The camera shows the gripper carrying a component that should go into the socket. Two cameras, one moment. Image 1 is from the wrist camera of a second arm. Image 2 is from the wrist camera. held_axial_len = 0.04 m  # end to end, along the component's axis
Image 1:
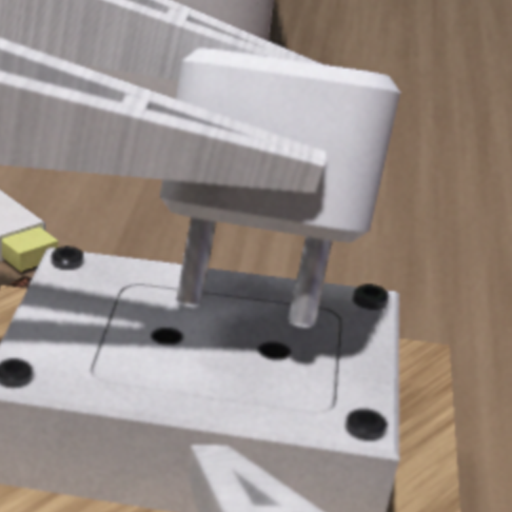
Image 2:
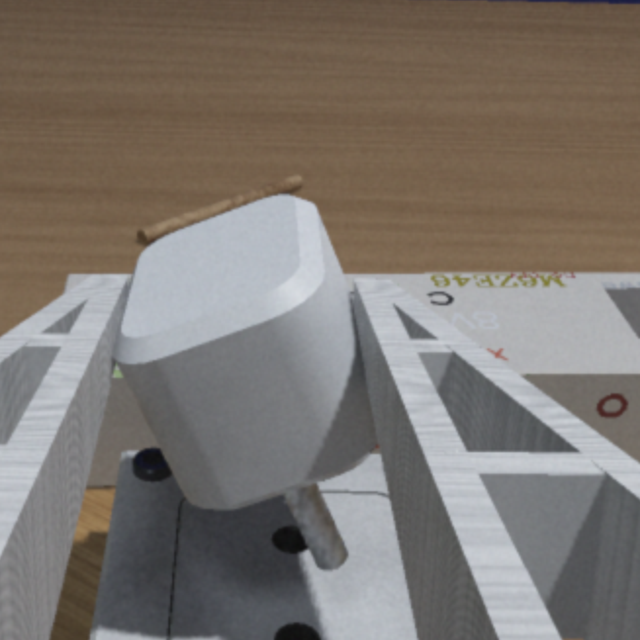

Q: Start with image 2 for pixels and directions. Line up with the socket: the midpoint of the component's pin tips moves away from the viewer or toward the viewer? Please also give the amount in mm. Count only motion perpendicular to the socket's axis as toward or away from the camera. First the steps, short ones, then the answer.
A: Image 2: tip at [329, 514], socket at [294, 586]
Image 1: tip at [244, 314], socket at [220, 343]
Let g be the gap along the axis, d the offset away from image 2's camera, and s the offset to the right in image 2
s ≈ 4.1 mm
In image 2 it looks 9.5 mm out along the axis: 0.73 g + 0.68 d - 0.01 s = 9.5
In image 1 it looks 3.4 mm across the axis (right is positive): 0.99 d - 0.15 s = 3.4
Solving: g = 9.3 mm, d = 4.1 mm
=> Toward, 4.1 mm

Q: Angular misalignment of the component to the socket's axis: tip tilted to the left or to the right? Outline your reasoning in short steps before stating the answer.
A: Tip at [329, 514]
30 mm back along its center line: [244, 330]
If it were straight, that would be at [341, 319]
The difference has a component of 96.3 px to the left
At about 8.14 px/mm, that's 96.3 / 8.14 = 11.8 mm
Its back end leans asin(11.8 / 30) = 23° that way, so its tip points to the right
=> Right

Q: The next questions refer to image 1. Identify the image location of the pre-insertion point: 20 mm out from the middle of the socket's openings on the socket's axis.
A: [232, 243]

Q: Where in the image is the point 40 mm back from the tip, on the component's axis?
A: [292, 66]

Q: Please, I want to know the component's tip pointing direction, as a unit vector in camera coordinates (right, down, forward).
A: [-0.15, 0.95, 0.29]

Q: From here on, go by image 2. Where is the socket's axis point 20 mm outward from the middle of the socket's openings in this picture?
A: [300, 466]

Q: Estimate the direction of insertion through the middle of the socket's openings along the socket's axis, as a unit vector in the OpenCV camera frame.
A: [-0.02, 0.89, 0.45]

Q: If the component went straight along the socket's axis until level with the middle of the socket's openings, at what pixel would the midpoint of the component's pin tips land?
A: [326, 568]

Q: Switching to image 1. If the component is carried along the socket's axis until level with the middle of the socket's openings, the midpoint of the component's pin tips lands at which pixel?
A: [238, 360]
